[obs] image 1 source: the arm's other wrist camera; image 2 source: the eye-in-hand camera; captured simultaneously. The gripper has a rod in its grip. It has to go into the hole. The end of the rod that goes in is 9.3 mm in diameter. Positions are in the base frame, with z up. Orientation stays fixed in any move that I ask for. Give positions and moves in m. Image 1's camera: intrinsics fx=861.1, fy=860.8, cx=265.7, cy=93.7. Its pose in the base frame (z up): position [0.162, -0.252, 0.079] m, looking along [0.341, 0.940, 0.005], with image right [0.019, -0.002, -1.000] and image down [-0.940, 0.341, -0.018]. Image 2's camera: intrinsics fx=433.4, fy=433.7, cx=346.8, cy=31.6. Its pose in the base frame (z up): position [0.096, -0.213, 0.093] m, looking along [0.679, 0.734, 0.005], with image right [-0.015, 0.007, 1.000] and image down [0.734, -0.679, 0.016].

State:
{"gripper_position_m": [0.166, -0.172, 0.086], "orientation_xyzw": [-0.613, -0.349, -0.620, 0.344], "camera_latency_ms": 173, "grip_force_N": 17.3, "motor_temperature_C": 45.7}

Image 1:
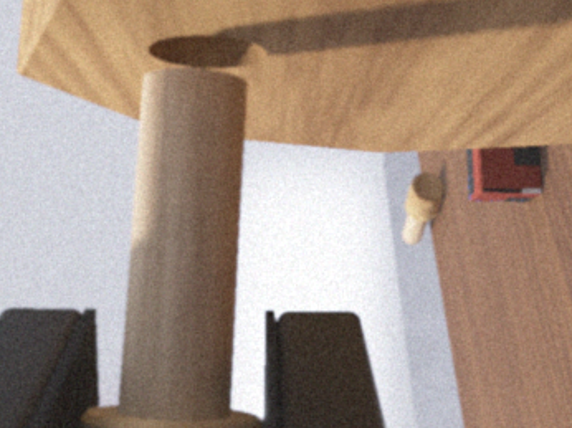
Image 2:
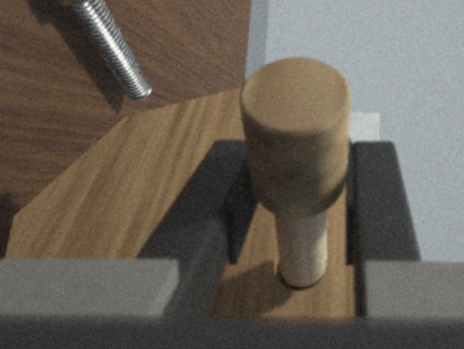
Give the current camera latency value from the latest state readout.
173 ms
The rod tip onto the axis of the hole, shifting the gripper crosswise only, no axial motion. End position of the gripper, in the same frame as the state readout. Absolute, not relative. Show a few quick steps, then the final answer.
Now at [0.166, -0.172, 0.086]
Move by [0.000, 0.001, -0.001]
x: 0.166 + 0.000 = 0.166
y: -0.172 + 0.001 = -0.171
z: 0.086 - 0.001 = 0.085
Final answer: [0.166, -0.171, 0.085]
